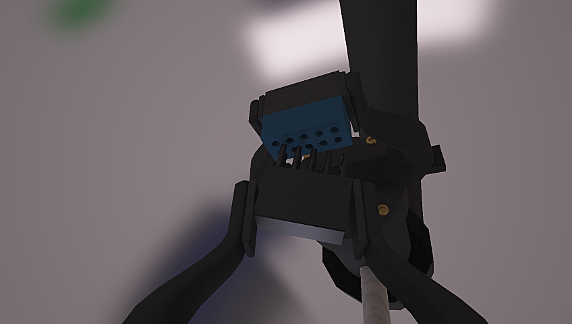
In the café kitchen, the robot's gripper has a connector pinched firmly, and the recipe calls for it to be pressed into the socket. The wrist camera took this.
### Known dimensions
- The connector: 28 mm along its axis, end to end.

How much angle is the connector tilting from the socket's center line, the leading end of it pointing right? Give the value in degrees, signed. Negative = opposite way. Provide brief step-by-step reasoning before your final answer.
Leading end at (314, 154)
20 mm back along its center line: (303, 207)
If it were straight, that would be at (315, 206)
The difference has a component of 12.4 px left
At about 3.33 px/mm, that's 12.4 / 3.33 = 3.7 mm
Its tail end leans asin(3.7 / 20) = 11° that way, so its leading end points right
Final answer: 11

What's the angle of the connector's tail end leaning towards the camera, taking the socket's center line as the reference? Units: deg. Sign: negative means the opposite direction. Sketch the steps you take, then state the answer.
Leading end at (314, 154)
20 mm back along its center line: (303, 207)
If it were straight, that would be at (315, 206)
The difference has a component of 2.1 px away from the camera
At about 1.65 px/mm, that's 2.1 / 1.65 = 1.3 mm
Its tail end leans asin(1.3 / 20) = 4° that way, so its leading end points towards the camera
Final answer: -4

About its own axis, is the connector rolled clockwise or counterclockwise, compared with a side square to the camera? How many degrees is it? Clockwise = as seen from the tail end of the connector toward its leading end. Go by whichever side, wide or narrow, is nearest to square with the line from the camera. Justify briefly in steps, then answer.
Across its leading end, its midline runs from (281, 149) to (347, 159)
Square to the camera, that would run from (281, 147) to (347, 161)
So it's rolled about 5° counterclockwise
Final answer: counterclockwise, 5°

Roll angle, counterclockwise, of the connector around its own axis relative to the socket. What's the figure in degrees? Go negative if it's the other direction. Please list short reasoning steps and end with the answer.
Across its leading end, its midline runs from (281, 149) to (347, 159)
Matched to the socket, that would run from (284, 155) to (346, 152)
So it's rolled about 19° clockwise
Final answer: -19

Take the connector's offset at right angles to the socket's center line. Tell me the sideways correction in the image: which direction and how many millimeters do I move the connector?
Left, 2.4 mm

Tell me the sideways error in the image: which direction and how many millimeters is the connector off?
Right, 2.4 mm

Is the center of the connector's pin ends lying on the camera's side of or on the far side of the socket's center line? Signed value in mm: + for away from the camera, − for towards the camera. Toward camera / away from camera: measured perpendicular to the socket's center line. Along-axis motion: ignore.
2.4

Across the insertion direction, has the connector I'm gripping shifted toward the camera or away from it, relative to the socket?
It has shifted away from the camera.

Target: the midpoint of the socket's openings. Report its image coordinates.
(306, 142)

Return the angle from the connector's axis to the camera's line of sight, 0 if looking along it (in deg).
55°

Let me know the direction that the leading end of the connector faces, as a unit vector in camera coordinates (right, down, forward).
[0.22, -0.83, 0.51]

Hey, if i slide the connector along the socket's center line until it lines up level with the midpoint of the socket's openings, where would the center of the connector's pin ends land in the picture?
(314, 146)
